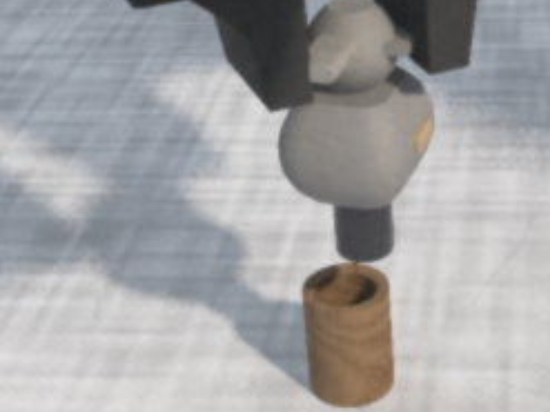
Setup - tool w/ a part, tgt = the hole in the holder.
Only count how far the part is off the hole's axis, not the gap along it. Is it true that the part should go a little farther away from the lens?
Yes

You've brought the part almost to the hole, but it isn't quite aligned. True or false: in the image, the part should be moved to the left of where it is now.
True

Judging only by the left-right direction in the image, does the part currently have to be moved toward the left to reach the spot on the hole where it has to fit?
Yes
